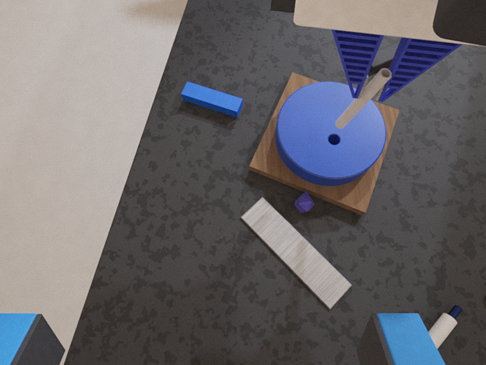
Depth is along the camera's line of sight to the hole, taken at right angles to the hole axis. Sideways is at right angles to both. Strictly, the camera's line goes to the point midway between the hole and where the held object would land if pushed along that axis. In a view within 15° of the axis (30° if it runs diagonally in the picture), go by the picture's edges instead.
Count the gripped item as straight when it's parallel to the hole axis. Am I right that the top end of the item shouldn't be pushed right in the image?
Yes
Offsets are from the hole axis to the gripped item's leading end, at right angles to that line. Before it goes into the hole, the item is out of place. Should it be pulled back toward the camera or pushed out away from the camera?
Pushed out
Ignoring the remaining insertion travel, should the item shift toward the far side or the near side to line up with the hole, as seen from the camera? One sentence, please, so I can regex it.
It should shift toward the far side.
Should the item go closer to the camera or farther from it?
Farther
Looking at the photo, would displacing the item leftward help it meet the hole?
No
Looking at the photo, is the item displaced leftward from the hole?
Yes
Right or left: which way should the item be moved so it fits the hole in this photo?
right
